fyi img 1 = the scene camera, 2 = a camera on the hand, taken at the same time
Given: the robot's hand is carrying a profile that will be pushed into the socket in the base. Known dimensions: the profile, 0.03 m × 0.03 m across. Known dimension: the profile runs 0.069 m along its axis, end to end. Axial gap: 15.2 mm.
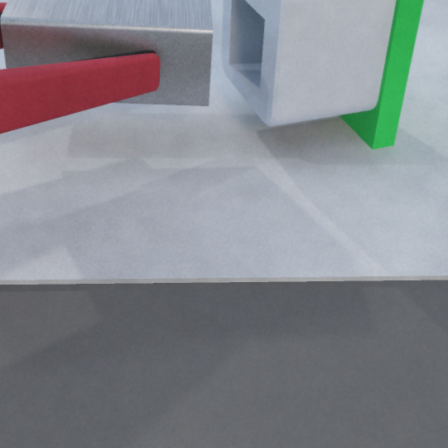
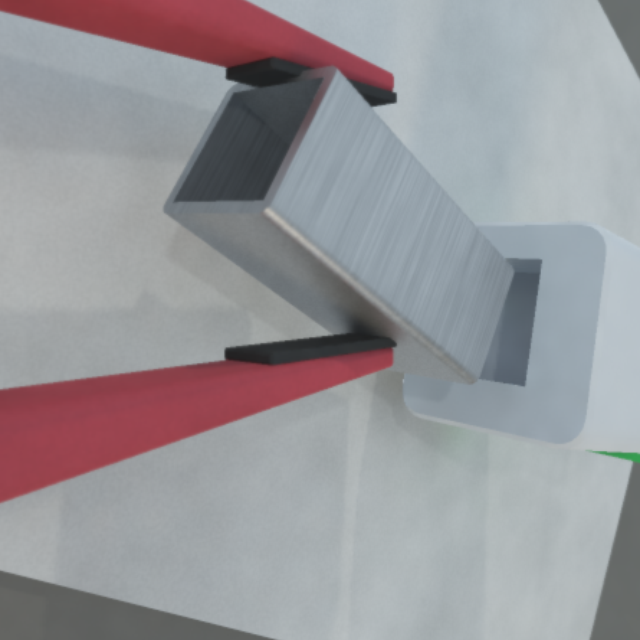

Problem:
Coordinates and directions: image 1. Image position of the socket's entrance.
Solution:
[245, 43]
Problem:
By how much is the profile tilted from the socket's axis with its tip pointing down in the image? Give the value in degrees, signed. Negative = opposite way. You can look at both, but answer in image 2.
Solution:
18
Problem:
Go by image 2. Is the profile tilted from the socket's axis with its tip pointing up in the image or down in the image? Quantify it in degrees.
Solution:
Down, 18°
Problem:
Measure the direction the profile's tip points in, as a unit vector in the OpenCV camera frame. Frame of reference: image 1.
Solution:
[0.99, 0.02, 0.10]
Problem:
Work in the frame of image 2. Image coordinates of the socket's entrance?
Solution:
[481, 316]
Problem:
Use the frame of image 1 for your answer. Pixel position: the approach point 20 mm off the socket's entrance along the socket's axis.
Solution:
[194, 49]
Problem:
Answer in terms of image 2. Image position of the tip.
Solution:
[443, 317]
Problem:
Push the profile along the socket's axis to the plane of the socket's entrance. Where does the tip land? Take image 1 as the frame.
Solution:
[248, 46]
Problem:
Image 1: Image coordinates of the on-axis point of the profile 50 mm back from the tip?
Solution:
[67, 45]
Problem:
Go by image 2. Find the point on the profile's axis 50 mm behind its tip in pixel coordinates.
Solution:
[313, 200]
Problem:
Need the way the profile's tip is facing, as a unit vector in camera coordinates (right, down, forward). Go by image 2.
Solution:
[0.54, 0.51, 0.67]
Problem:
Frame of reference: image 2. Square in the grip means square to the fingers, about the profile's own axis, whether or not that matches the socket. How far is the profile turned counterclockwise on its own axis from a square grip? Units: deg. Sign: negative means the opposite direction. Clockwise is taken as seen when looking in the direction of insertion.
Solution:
-3
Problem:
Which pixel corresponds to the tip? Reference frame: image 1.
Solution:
[209, 51]
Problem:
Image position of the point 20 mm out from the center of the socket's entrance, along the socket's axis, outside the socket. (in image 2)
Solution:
[432, 303]
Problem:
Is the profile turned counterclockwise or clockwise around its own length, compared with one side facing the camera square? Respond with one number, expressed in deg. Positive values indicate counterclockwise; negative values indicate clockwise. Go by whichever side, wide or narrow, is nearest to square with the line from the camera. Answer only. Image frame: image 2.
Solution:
28
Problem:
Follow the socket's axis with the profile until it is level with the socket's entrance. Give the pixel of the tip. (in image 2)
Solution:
[479, 327]
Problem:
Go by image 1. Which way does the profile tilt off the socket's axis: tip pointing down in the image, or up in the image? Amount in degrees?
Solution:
Down, 9°
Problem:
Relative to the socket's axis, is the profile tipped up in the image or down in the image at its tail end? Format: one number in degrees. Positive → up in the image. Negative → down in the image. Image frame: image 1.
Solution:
9
